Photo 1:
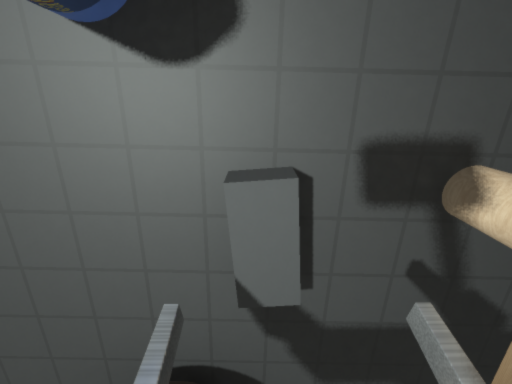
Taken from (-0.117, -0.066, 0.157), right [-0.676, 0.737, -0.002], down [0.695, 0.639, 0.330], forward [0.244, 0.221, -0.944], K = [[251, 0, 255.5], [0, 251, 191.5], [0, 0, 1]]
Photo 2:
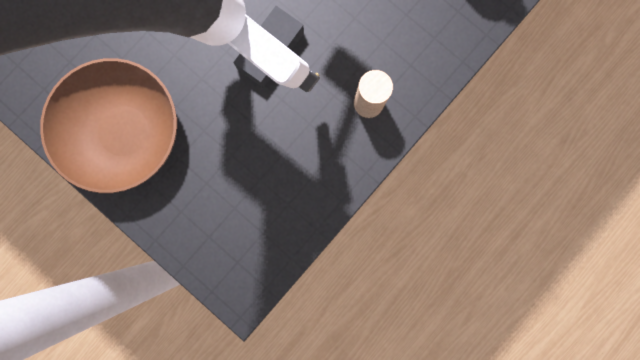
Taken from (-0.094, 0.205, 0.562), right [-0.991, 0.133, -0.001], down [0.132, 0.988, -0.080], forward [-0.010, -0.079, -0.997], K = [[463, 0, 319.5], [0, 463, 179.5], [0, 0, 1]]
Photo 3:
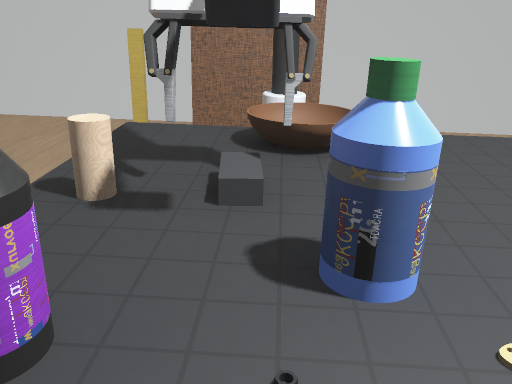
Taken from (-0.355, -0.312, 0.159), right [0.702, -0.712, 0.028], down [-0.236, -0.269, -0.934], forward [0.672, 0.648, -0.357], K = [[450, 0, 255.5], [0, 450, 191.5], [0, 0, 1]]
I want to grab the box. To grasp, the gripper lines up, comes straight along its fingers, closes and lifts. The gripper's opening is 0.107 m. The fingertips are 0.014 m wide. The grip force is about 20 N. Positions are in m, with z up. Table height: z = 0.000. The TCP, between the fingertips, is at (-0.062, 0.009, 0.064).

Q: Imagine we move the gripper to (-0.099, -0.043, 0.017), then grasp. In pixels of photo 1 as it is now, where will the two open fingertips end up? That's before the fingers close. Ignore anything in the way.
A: (169, 159) and (359, 158)

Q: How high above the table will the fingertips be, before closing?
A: 0.017 m

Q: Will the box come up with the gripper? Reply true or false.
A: false
